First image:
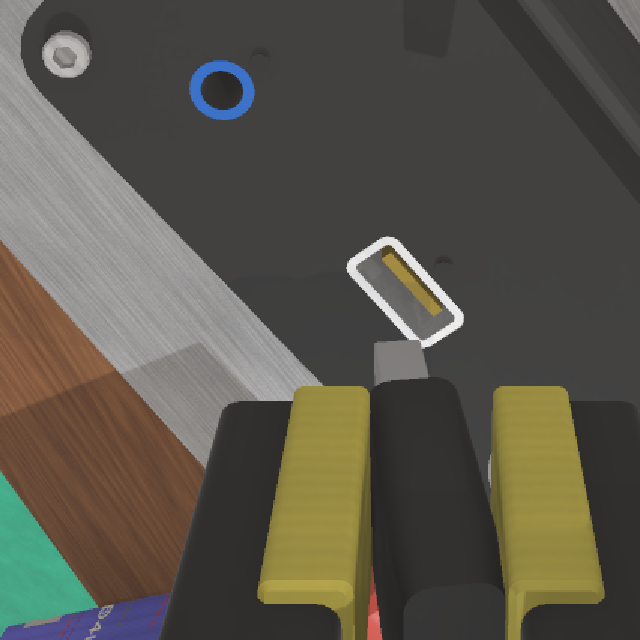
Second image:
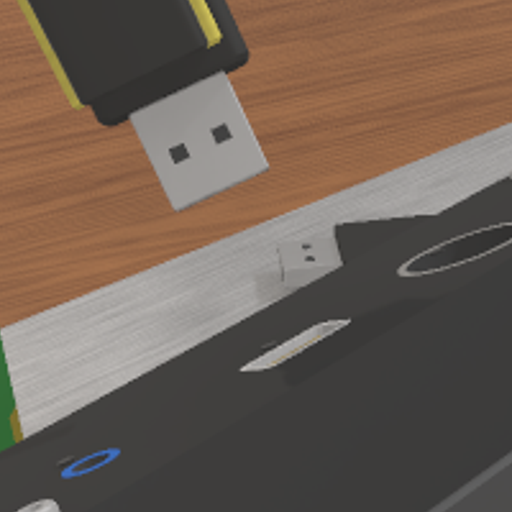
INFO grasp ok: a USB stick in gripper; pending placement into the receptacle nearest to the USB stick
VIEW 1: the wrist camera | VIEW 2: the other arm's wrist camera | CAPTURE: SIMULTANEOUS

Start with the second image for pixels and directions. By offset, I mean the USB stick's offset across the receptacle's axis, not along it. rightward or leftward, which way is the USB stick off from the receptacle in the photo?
leftward
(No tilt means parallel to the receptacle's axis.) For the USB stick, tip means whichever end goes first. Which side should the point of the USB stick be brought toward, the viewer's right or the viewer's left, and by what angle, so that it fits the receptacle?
The viewer's left, 4°
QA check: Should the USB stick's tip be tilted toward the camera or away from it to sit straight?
The tip should be tilted 8° away from the camera.
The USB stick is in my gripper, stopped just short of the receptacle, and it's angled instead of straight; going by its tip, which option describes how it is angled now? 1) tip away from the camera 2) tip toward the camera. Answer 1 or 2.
2
